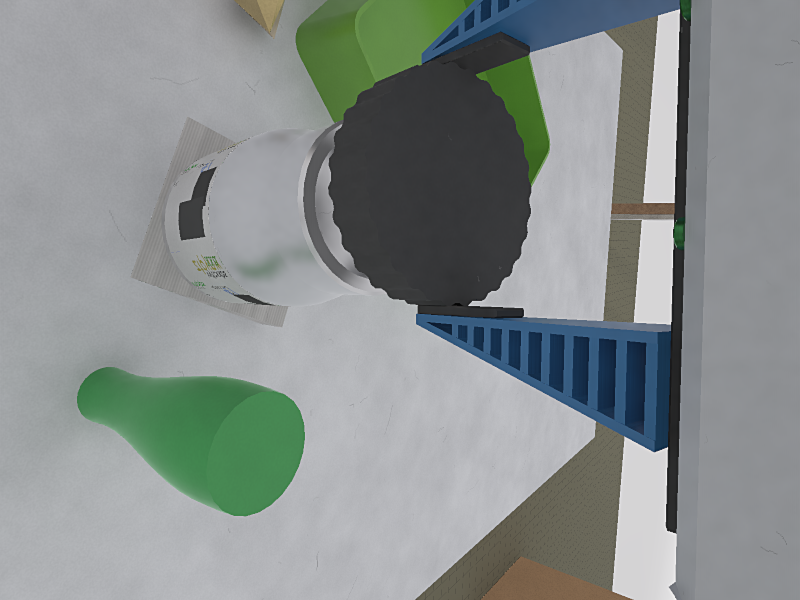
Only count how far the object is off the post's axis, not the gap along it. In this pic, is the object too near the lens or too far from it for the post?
Too near
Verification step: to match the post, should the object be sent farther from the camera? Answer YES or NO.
YES
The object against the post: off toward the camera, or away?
toward the camera
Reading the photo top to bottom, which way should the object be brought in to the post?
Toward the bottom
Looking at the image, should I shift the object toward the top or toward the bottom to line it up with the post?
Shift it toward the bottom of the image.
